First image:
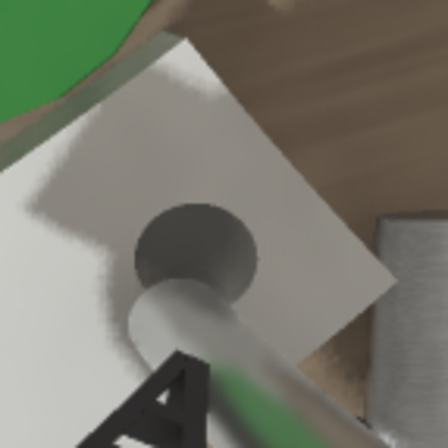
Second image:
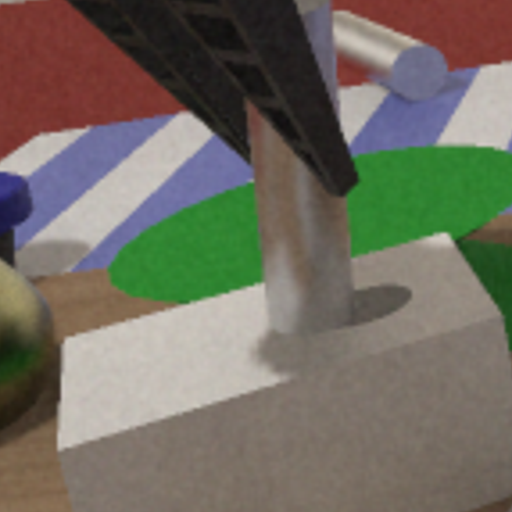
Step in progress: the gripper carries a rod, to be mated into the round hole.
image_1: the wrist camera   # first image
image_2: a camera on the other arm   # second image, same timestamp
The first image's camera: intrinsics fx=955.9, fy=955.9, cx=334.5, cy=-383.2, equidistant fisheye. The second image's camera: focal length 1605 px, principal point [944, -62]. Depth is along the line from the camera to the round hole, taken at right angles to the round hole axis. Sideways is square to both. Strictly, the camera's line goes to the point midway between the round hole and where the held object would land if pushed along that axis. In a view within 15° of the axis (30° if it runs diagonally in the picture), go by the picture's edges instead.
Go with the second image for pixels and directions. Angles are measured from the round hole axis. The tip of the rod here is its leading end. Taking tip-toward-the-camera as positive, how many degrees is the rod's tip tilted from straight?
-12.3 degrees
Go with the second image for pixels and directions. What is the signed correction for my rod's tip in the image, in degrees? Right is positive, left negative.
5.9°
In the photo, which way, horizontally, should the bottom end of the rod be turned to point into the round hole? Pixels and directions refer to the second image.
Right
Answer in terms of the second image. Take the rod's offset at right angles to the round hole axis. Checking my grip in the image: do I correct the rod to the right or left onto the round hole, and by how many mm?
Right, 8.4 mm
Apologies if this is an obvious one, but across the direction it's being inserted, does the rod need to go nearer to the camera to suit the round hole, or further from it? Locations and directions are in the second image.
further
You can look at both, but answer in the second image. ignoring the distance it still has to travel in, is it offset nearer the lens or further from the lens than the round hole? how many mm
nearer the lens, 5.4 mm
